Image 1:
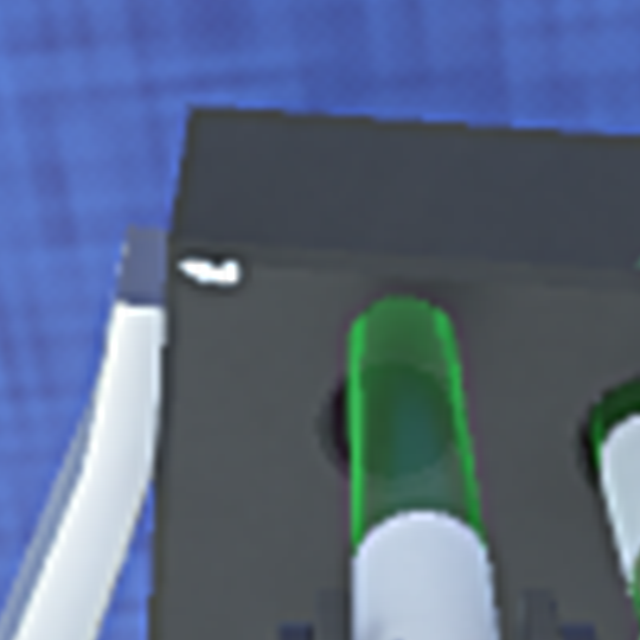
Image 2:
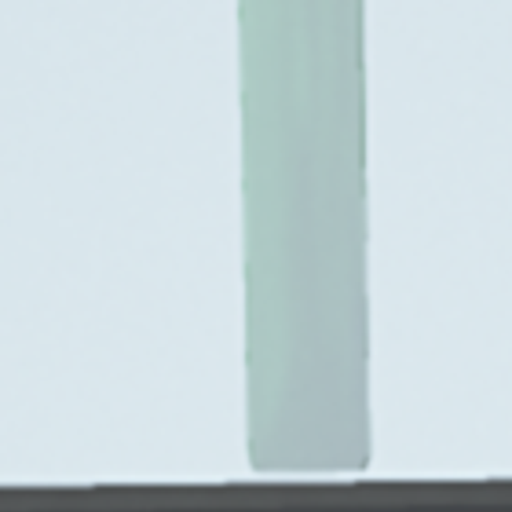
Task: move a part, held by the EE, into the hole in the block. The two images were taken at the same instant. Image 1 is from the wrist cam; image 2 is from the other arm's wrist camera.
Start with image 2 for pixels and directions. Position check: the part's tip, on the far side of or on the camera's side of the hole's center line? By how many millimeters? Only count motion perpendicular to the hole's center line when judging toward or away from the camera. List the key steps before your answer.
Image 2: tip at (309, 471), hole at (305, 489)
Image 1: tip at (401, 343), hole at (391, 425)
Let g be the gap along the axis, d the offset away from image 2's camera, and s the offset to the right in image 2
s ≈ 0.3 mm
In image 2 it looks 1.4 mm out along the axis: 1.0 g - 0.02 d = 1.4
In image 1 it looks -6.8 mm out along the axis: 0.4 g - 0.91 d + 0.11 s = -6.8
Solving: g = 1.6 mm, d = 8.2 mm
Answer: 8.2 mm to the far side
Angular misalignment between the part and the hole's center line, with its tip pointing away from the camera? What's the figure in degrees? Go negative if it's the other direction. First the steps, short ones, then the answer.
Tip at (309, 471)
30 mm back along its center line: (302, 63)
If it were straight, that would be at (302, 63)
The difference has a component of 0.0 px towards the camera
At about 4.03 px/mm, that's 0.0 / 4.03 = 0.0 mm
Its back end leans asin(0.0 / 30) = 0° that way
Answer: 0
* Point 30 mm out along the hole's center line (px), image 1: (402, 582)
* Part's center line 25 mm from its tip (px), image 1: (411, 465)
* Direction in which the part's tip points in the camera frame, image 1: [0.02, -0.43, 0.90]
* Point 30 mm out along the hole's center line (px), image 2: (297, 50)
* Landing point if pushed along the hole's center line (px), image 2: (310, 491)
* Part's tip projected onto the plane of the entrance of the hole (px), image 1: (400, 337)
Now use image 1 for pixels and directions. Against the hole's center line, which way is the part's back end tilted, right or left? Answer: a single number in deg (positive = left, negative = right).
0
